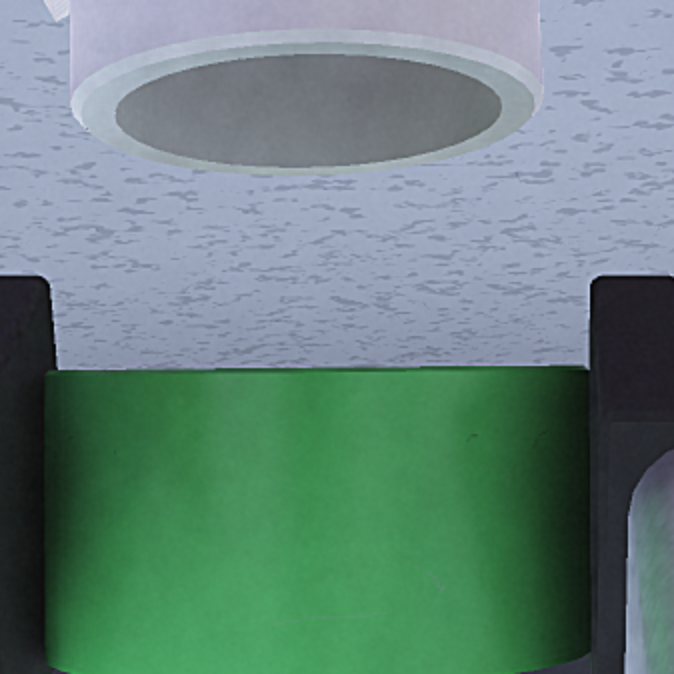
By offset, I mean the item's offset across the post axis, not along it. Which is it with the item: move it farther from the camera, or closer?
Move it closer to the camera, 3 mm.
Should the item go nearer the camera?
Yes
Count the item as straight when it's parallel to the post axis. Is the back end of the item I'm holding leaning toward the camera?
No.
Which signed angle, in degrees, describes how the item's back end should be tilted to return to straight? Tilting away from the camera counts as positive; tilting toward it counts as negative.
-10°
